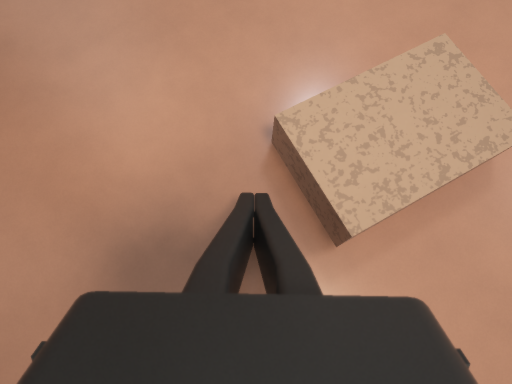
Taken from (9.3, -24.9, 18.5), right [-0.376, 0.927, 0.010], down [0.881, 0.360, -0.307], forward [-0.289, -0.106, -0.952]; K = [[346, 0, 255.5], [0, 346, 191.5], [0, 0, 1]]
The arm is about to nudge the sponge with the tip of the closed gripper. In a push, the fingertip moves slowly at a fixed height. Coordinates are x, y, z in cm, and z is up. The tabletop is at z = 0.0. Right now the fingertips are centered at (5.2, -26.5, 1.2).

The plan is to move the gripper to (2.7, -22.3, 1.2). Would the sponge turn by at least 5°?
Yes
